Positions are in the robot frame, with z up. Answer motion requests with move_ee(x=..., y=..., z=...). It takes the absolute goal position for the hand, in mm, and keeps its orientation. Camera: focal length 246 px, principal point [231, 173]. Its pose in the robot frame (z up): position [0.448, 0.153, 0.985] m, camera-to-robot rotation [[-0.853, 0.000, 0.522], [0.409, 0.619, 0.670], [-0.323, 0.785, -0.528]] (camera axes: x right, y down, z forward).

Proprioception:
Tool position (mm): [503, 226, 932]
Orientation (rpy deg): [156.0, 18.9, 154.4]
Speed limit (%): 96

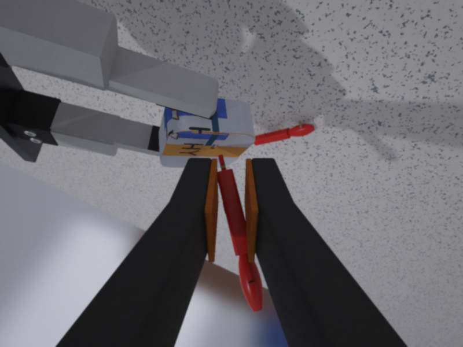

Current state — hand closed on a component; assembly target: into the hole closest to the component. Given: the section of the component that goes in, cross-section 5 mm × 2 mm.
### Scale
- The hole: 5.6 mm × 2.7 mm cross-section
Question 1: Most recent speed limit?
96%

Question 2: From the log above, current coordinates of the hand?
[503, 226, 932]
